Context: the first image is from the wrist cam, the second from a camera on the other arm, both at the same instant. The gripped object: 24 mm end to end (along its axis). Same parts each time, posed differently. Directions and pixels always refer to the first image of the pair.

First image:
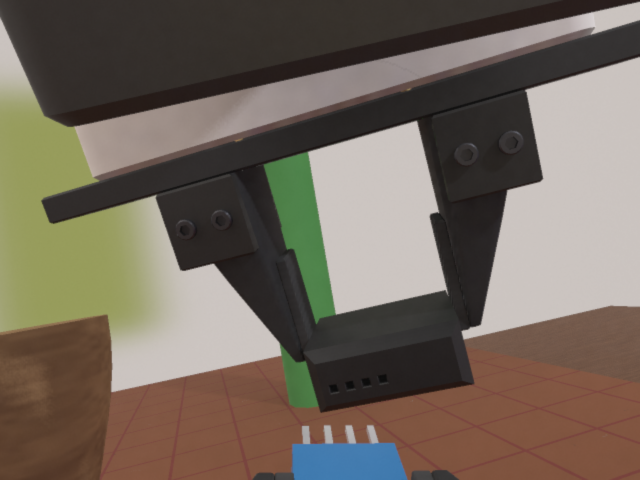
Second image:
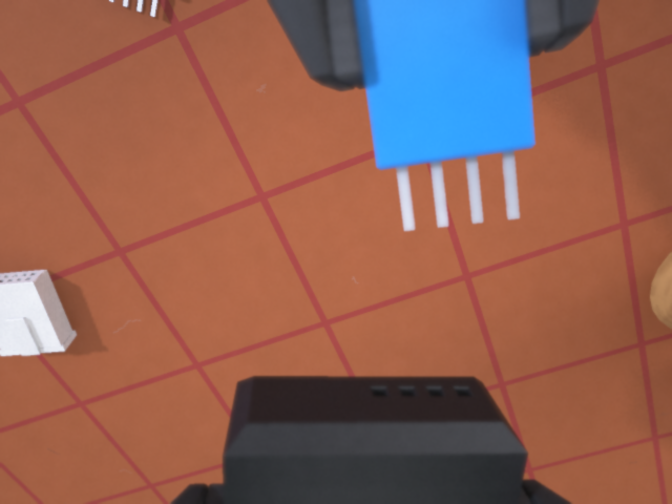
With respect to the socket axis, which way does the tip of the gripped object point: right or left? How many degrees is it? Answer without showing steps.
13.1° left
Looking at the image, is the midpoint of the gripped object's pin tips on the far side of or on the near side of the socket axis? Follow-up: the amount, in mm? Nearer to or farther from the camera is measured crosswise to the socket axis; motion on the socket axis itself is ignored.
2.2 mm to the near side

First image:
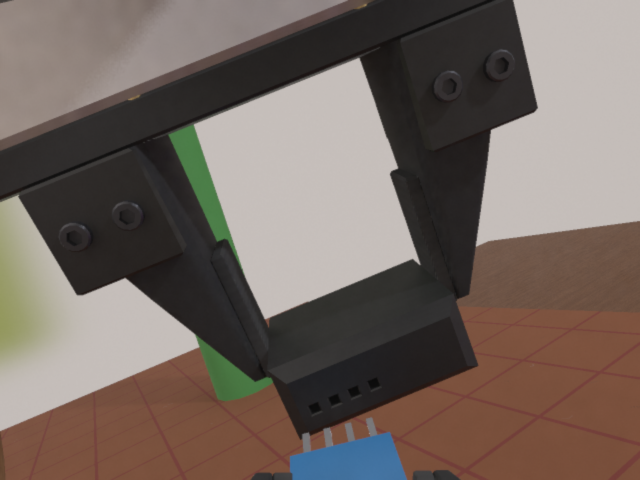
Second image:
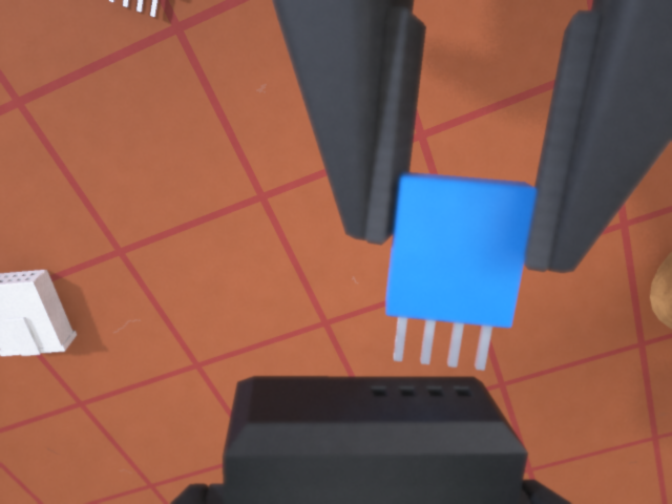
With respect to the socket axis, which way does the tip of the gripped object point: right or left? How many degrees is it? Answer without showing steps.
1.1° right
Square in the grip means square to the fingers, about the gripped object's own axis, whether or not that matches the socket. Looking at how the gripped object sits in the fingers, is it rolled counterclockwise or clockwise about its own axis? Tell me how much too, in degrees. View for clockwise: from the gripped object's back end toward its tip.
14.8° counterclockwise
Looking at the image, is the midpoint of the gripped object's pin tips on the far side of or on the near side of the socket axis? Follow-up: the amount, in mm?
4.2 mm to the far side

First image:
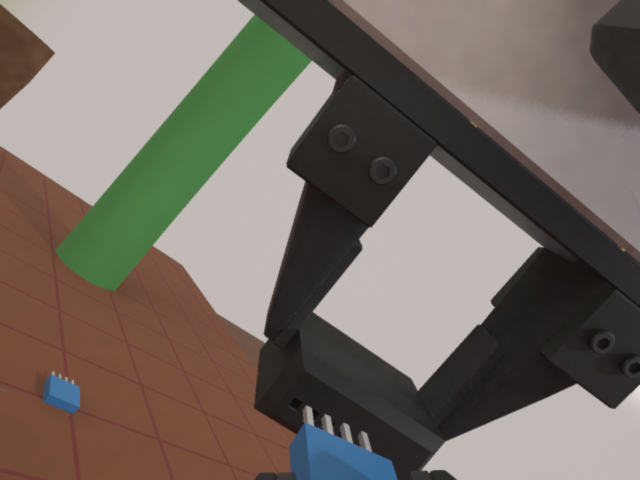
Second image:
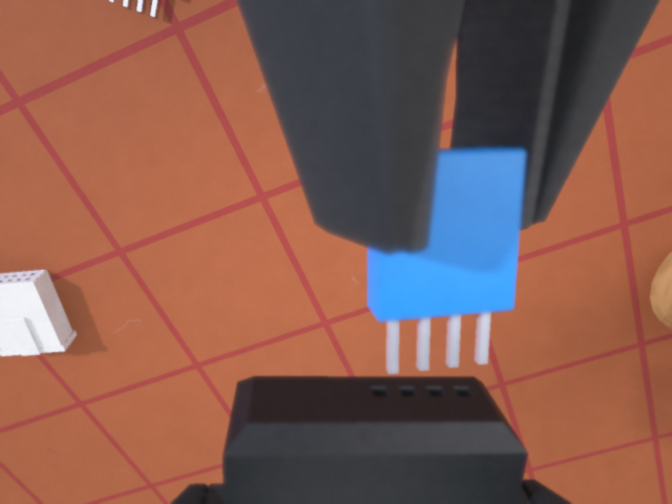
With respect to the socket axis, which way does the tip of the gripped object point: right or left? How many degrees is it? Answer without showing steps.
0.2° left
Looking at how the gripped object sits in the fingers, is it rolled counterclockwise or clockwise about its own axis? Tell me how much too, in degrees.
28.5° clockwise
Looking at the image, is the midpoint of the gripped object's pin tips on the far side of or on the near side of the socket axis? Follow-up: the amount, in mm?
2.8 mm to the near side
